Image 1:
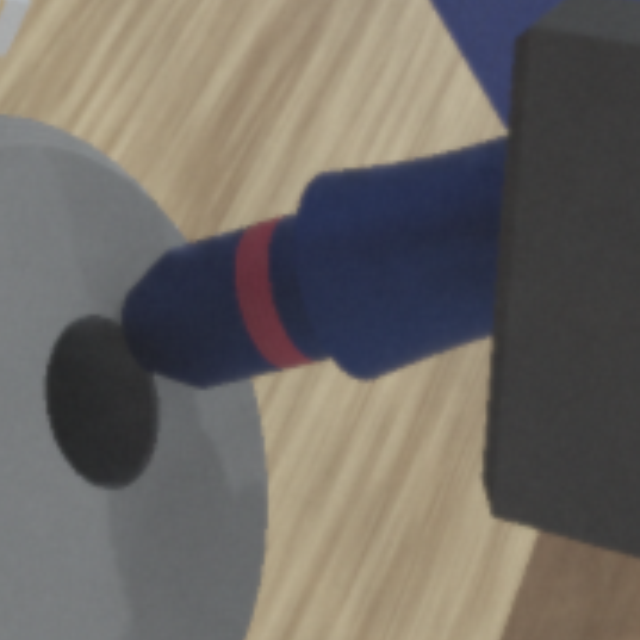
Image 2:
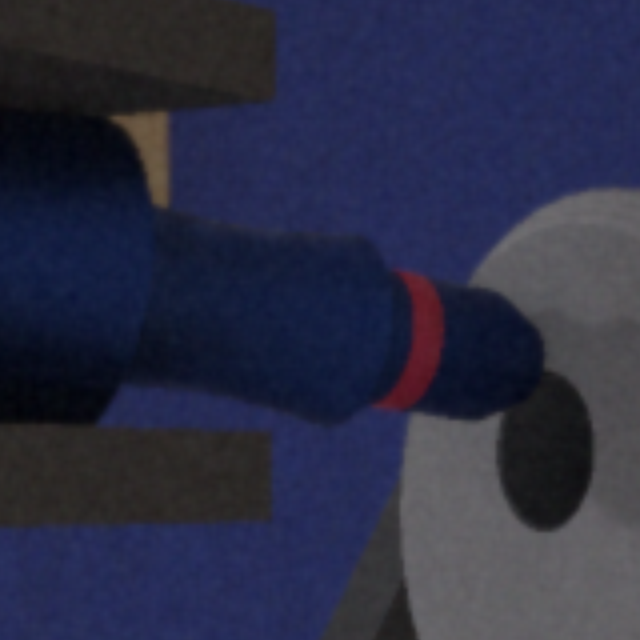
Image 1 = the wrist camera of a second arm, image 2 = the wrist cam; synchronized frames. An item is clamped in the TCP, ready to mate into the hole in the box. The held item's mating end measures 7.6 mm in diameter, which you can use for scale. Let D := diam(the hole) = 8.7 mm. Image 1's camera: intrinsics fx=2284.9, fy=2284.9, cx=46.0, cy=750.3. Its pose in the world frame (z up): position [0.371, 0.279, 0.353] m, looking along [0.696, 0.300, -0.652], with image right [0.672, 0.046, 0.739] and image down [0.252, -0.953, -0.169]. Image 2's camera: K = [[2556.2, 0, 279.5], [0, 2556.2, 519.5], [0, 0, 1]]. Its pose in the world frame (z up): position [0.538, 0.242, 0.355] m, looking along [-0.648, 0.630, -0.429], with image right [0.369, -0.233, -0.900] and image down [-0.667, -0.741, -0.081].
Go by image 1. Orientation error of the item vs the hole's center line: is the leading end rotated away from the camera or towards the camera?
Towards
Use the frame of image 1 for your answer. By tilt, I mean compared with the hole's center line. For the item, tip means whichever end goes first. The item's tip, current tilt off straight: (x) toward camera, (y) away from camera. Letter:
x
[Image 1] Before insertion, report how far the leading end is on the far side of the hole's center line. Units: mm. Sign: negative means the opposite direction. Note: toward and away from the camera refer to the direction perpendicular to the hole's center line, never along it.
4.2
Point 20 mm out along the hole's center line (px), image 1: (427, 341)
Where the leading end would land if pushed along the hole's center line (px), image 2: (525, 363)
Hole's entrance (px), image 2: (544, 451)
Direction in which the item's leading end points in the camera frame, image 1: [-0.80, 0.11, 0.60]
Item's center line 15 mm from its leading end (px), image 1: (396, 264)
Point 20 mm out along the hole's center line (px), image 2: (238, 447)
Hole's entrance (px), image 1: (103, 402)
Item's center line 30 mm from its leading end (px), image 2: (47, 278)
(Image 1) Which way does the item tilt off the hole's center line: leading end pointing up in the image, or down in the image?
Down
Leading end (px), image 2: (519, 363)
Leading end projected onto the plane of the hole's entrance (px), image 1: (141, 330)
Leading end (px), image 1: (147, 329)
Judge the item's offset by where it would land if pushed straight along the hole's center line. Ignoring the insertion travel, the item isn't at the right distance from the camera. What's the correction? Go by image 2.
Bring it closer to the camera.
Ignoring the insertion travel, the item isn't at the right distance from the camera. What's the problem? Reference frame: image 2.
It's too far from the camera.
